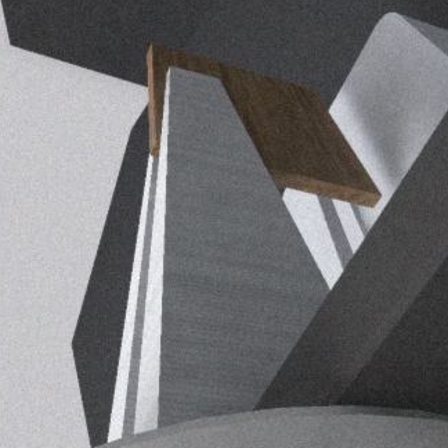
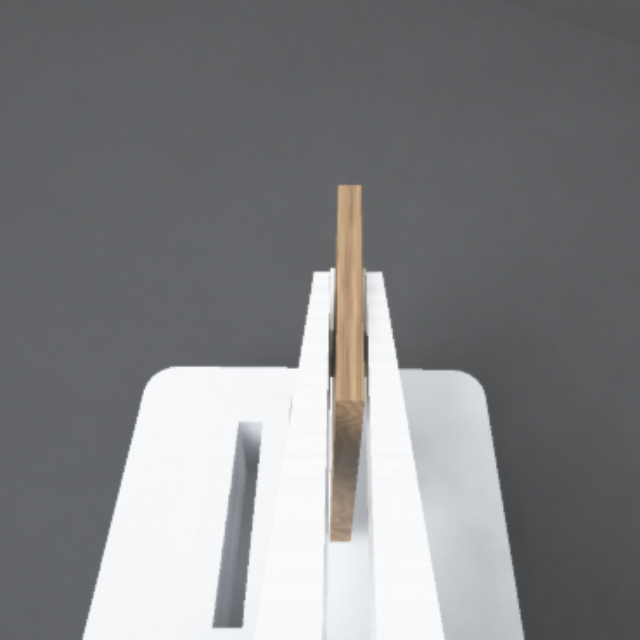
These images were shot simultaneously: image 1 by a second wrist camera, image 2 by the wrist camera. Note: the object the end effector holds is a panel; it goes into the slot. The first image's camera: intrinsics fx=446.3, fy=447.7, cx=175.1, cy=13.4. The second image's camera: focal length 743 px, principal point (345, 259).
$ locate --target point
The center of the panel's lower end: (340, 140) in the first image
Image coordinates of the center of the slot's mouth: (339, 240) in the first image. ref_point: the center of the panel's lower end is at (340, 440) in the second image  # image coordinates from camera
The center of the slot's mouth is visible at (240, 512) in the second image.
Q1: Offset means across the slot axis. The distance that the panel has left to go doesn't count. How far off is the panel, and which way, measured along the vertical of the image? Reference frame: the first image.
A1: 28.4 mm toward the top
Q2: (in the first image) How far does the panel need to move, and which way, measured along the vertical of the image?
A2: 28.4 mm toward the bottom
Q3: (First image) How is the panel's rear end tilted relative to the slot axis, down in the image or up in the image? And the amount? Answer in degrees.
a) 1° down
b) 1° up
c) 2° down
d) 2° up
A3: c
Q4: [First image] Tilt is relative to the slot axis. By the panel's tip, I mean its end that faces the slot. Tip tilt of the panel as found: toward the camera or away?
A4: As found, the tip is tilted 5° away from the camera.
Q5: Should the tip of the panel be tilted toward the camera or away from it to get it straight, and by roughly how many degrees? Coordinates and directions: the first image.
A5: Toward the camera, 5°
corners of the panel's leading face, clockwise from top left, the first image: (315, 90), (383, 195), (374, 208), (309, 100)
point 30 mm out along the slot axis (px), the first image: (247, 213)
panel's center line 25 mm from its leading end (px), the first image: (268, 121)
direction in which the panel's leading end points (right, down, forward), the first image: [0.94, 0.29, 0.20]
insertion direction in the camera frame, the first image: [0.95, 0.31, 0.10]
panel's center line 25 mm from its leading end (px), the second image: (343, 387)
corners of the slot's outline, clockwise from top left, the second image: (239, 420), (263, 420), (242, 627), (212, 627)
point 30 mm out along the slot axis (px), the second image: (228, 442)
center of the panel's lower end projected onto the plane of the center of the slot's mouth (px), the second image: (340, 453)
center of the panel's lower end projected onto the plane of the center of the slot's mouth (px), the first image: (357, 145)
